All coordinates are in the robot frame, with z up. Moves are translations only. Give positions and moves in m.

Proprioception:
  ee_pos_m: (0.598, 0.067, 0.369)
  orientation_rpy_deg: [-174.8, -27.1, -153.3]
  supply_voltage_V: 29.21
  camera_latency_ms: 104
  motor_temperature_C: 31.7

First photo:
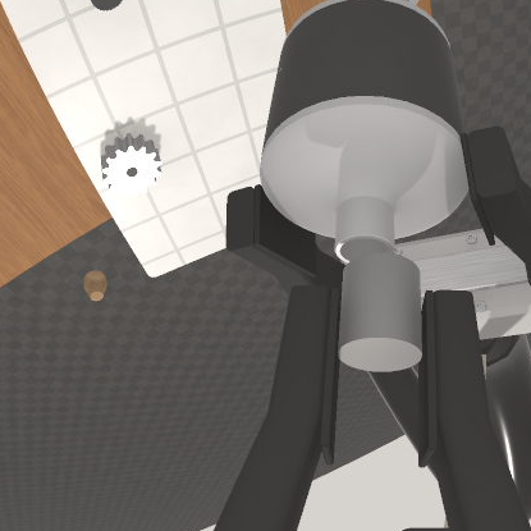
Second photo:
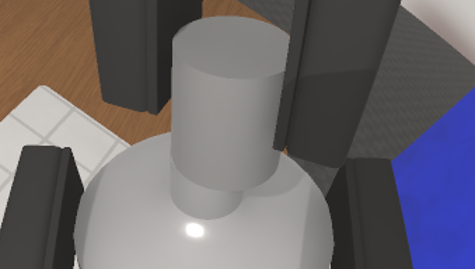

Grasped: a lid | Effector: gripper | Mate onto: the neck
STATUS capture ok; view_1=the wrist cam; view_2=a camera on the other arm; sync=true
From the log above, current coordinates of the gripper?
(0.598, 0.067, 0.369)
